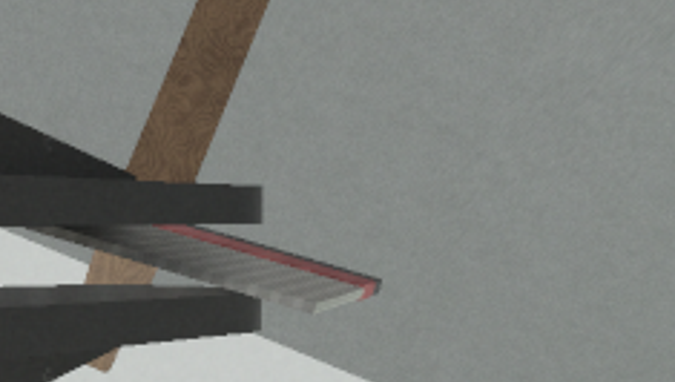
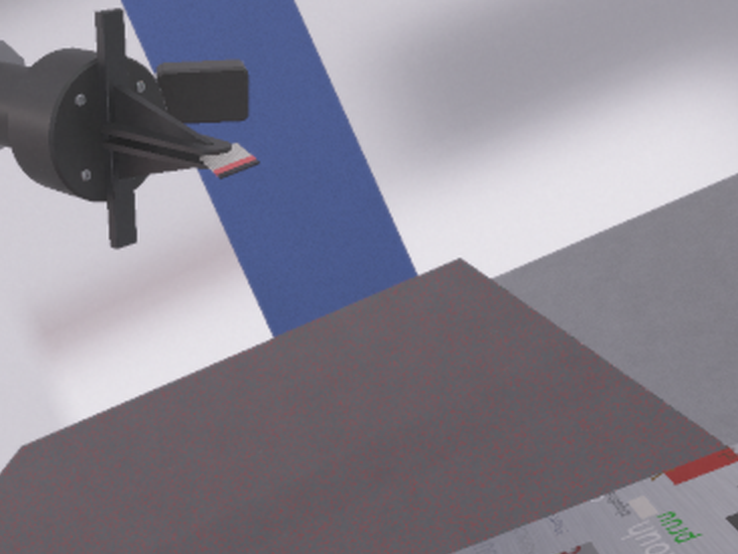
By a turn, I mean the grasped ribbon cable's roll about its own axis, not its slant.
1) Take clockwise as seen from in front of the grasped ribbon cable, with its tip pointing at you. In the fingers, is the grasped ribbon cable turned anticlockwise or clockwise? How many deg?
Anticlockwise, 16 degrees

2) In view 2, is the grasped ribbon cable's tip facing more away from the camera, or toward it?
Toward
